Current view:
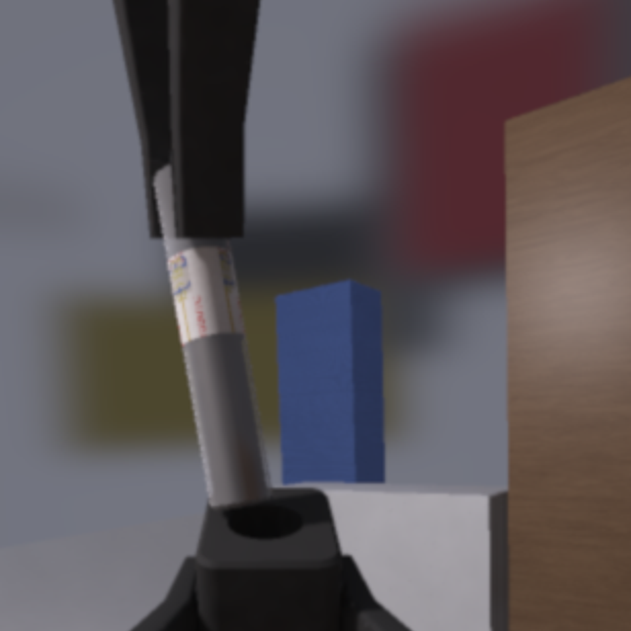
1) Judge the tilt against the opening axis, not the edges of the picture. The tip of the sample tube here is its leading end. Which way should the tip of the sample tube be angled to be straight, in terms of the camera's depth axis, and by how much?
Away from the camera, 22.3°
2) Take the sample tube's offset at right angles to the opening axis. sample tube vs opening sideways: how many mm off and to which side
5.1 mm, left
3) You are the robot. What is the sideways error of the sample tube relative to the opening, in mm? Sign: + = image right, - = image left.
-5.1 mm
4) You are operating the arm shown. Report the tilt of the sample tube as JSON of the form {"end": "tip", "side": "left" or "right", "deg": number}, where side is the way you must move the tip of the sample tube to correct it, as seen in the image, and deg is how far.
{"end": "tip", "side": "left", "deg": 8.8}
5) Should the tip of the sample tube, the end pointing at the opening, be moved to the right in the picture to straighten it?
No
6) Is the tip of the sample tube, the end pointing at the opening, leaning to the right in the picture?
Yes
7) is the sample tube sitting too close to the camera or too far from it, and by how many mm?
too far from the camera, 3.0 mm
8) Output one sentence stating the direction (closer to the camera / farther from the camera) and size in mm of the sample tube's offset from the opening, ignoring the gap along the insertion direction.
The sample tube is 3.0 mm farther from the camera.
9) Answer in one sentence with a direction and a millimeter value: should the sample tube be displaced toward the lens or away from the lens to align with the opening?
It should be displaced 3.0 mm toward the lens.
